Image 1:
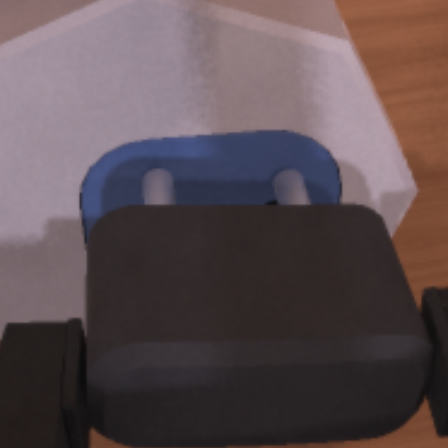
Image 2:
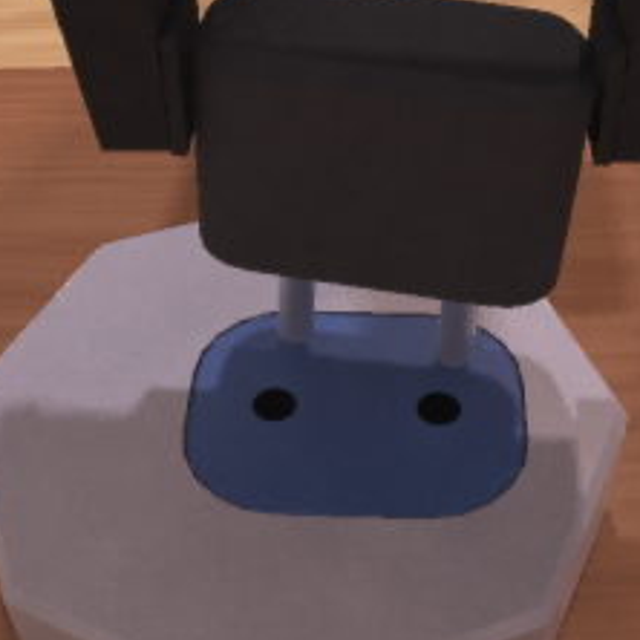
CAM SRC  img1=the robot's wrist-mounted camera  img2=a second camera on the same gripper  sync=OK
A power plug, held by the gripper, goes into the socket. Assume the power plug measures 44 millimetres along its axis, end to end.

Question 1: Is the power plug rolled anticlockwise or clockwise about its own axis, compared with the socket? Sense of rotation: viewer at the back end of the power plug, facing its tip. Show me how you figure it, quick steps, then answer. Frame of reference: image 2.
Across its tip, its midline runs from (279, 330) to (470, 359)
Matched to the socket, that would run from (277, 339) to (470, 349)
So it's rolled about 8° clockwise
Answer: Clockwise

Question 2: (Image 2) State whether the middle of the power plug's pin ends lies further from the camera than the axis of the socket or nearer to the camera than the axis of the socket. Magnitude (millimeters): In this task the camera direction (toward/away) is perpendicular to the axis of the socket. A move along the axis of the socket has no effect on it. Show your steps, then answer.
Image 2: tip at (374, 344), socket at (356, 406)
Image 1: tip at (223, 179), socket at (212, 218)
Let g be the gap along the axis, d the offset away from image 2's camera, and s the offset to the right in image 2
s ≈ 2.0 mm
In image 2 it looks 7.4 mm out along the axis: 0.66 g + 0.75 d - 0.01 s = 7.4
In image 1 it looks -5.6 mm out along the axis: 0.63 g - 0.77 d + 0.01 s = -5.6
Solving: g = 1.5 mm, d = 8.5 mm
Answer: Further, 8.5 mm

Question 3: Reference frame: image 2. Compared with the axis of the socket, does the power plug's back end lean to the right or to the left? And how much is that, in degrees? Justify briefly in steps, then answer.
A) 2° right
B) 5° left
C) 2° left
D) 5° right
Tip at (374, 344)
30 mm back along its center line: (388, 141)
If it were straight, that would be at (376, 141)
The difference has a component of 11.7 px to the right
At about 9.72 px/mm, that's 11.7 / 9.72 = 1.2 mm
Its back end leans asin(1.2 / 30) = 2° that way, so its tip points to the left
Answer: A

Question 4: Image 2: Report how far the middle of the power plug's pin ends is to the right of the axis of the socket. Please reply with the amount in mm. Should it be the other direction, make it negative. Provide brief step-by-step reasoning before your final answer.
Tip at (374, 344), socket at (356, 406)
Gap along the axis ≈ 1.5 mm
Pushed straight in, it lands at (374, 353)
Its miss has a component of 17.3 px to the right
Scale that way ≈ 8.5 px/mm
Offset = 17.3 / 8.5 = 2.0 mm
Answer: 2.0

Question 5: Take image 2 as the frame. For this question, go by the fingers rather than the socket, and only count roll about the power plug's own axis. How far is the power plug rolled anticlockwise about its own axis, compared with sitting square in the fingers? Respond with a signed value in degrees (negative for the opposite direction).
-8

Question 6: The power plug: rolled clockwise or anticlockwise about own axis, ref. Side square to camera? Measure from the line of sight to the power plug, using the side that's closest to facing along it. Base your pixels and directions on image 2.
Clockwise
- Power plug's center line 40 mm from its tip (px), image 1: (261, 383)
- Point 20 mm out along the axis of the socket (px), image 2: (356, 279)
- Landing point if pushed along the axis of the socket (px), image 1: (222, 173)
